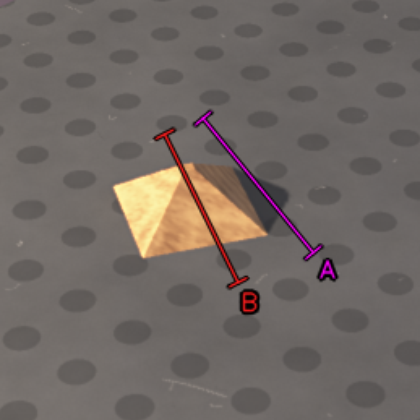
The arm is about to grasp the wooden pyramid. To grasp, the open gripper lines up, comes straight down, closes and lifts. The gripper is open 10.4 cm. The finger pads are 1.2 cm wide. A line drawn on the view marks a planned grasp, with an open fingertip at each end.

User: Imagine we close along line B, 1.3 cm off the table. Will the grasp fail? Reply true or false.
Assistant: true
